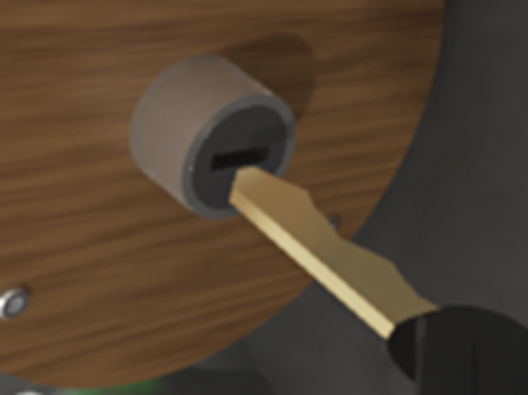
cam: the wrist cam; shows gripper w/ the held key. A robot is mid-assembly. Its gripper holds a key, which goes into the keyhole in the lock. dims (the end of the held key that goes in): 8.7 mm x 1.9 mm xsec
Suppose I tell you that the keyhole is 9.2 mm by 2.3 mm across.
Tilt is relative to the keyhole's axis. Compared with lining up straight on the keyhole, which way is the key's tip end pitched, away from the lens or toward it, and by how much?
Toward the lens, 2°
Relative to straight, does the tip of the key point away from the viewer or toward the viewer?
toward
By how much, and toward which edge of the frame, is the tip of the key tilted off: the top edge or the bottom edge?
2° toward the top edge
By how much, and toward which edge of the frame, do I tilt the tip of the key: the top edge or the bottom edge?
2° toward the bottom edge
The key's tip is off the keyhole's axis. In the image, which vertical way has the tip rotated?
Up
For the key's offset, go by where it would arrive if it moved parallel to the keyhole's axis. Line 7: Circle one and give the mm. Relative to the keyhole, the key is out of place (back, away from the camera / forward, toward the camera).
Forward, toward the camera, 3.9 mm
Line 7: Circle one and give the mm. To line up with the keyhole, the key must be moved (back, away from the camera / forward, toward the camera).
Back, away from the camera, 3.9 mm
